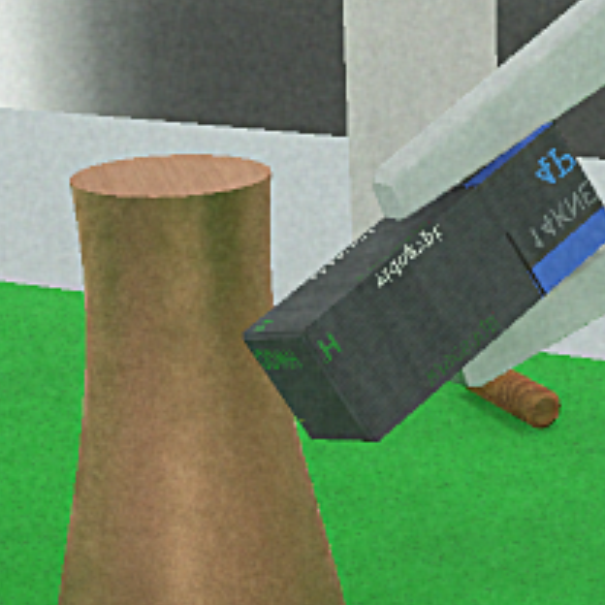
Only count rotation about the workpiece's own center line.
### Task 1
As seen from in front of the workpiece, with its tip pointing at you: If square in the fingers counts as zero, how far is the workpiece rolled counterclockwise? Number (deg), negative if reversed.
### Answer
13
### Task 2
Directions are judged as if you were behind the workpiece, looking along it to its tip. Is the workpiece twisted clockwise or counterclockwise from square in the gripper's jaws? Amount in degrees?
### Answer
Clockwise, 13°
